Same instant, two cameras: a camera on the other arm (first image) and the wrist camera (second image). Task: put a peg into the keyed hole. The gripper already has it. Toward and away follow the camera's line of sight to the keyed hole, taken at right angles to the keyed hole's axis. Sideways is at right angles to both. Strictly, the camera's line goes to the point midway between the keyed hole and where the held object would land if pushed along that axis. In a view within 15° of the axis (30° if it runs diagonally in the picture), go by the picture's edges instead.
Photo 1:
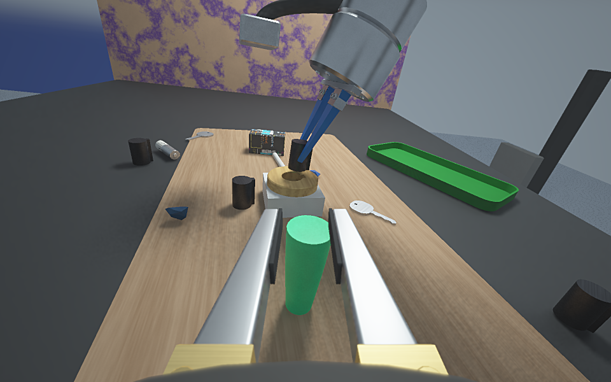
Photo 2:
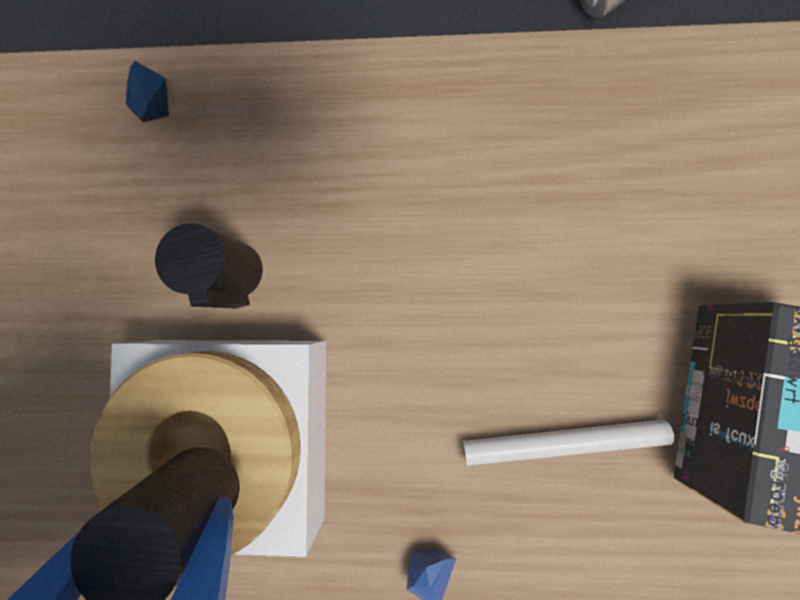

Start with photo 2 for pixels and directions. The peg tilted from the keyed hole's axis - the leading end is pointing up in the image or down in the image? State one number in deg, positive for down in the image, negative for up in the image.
-5
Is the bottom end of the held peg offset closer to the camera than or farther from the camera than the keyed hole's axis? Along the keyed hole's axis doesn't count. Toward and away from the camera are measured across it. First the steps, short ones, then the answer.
Photo 2: leading end at (199, 487), keyed hole at (187, 453)
Photo 1: leading end at (296, 168), keyed hole at (291, 176)
Let g be the gap along the axis, d the offset away from photo 2's camera, and s the offset downward in photo 2
s ≈ 9.3 mm
In photo 2 it looks 1.1 mm out along the axis: 0.53 g + 0.85 d - 0.05 s = 1.1
In photo 1 it looks 9.5 mm out along the axis: 0.9 g - 0.3 d + 0.31 s = 9.5
Solving: g = 6.6 mm, d = -2.3 mm
Final answer: Closer
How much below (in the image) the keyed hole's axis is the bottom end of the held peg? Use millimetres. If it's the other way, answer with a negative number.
9.3
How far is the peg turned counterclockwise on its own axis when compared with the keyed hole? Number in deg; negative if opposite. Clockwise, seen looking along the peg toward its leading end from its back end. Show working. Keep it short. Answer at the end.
Across its leading end, its midline runs from (160, 483) to (239, 491)
Matched to the keyed hole, that would run from (160, 487) to (239, 487)
So it's rolled about 6° clockwise
Final answer: -6
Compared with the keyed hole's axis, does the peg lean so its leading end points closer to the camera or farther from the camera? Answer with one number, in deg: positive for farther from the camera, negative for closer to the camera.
1
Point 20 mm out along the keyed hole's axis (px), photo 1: (293, 159)
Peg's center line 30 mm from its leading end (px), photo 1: (300, 142)
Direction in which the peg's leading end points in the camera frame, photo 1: [-0.16, 0.90, 0.41]
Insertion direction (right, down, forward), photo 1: [-0.12, 0.87, 0.47]
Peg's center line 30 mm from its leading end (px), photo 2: (130, 556)
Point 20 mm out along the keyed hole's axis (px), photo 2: (142, 480)
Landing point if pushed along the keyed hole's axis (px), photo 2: (211, 478)
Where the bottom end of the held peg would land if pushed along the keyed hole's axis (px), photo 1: (296, 173)
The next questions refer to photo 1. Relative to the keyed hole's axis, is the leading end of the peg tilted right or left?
Left
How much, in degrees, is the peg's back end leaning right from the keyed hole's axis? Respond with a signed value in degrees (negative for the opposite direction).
3
